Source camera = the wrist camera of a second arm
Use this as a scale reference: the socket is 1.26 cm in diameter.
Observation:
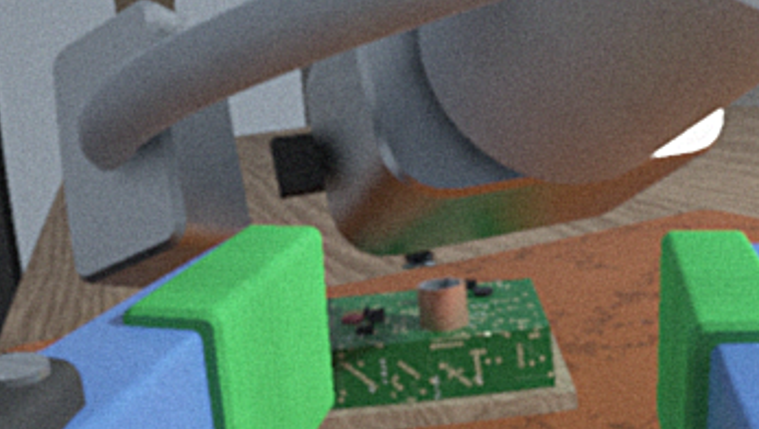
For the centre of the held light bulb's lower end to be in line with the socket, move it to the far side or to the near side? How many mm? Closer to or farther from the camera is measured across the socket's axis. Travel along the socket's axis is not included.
Can't tell exactly from this view: probably between 11.0 mm to the near side and 1.0 mm to the far side. A closer look or another angle would help.
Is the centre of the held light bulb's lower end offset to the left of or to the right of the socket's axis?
left
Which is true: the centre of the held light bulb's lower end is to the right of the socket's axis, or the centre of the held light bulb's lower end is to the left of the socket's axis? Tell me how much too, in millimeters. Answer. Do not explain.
5.5 mm left
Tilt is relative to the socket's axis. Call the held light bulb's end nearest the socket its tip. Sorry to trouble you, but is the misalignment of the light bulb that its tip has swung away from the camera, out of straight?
No
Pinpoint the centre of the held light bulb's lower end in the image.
(420, 267)
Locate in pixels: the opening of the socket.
(440, 283)
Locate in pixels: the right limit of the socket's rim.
(460, 281)
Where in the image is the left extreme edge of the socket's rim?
(419, 286)
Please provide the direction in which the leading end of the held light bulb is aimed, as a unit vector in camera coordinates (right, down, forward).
[0.14, 0.98, -0.13]
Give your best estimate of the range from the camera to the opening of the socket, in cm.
28.9 cm
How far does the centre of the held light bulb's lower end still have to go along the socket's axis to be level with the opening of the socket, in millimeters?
5.0 mm
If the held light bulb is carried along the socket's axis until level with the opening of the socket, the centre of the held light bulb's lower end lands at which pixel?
(422, 282)
